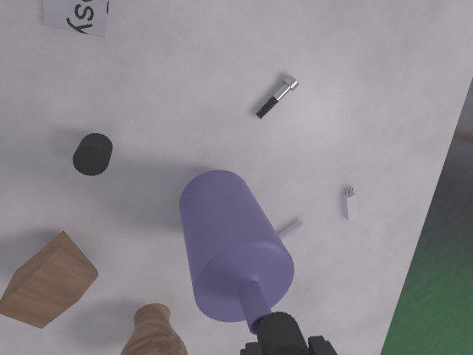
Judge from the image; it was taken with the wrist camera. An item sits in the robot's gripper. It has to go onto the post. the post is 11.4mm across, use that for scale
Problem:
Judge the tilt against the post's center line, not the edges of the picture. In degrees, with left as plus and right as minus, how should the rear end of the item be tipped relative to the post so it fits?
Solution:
-4°
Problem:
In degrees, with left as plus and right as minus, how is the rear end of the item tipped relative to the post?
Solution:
+4°
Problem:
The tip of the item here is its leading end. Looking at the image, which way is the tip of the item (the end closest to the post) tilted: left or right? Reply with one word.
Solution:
right
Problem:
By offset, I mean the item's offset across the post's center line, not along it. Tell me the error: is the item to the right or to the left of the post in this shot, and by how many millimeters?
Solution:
To the right, 4.8 millimeters
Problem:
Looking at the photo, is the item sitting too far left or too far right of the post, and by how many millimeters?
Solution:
Too far right, 4.8 mm
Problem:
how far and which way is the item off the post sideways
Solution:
4.8 mm right
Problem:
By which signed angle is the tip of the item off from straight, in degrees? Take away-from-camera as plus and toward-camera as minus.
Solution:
+25°
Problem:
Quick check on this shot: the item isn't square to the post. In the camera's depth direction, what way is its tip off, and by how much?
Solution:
Away from the camera, 25°
